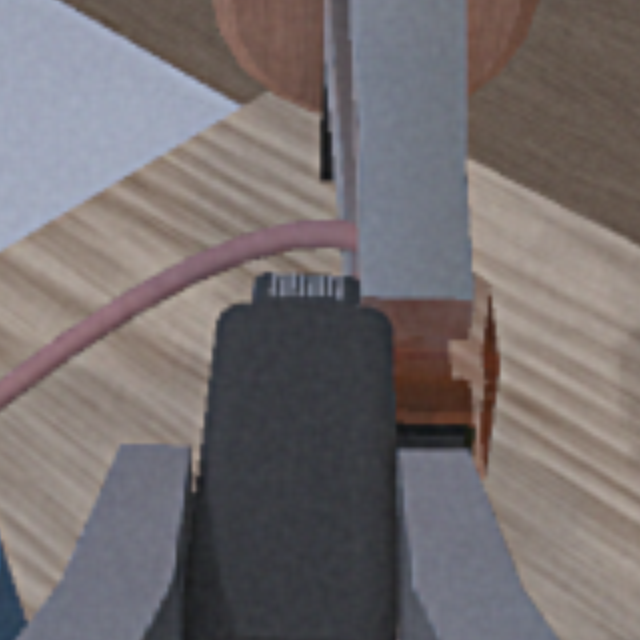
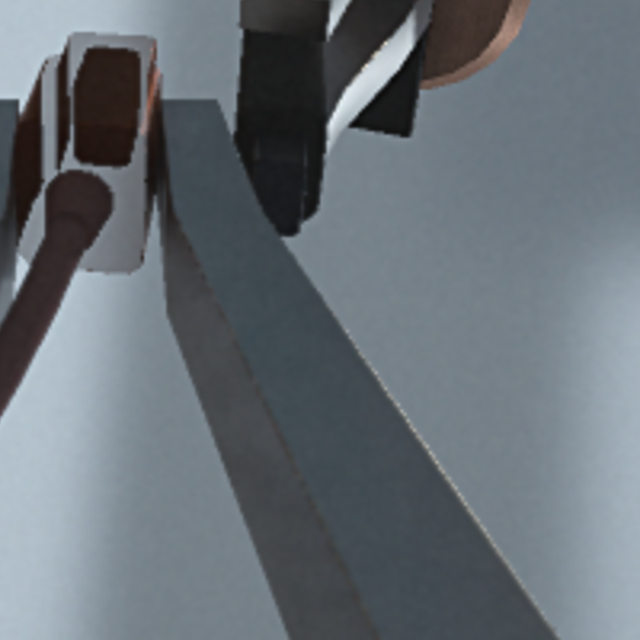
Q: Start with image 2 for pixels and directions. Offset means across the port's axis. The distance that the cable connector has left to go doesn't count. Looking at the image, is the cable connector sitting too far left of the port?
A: No
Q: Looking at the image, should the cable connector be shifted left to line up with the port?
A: Yes
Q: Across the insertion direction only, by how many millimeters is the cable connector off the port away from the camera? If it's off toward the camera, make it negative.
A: +11.6 mm
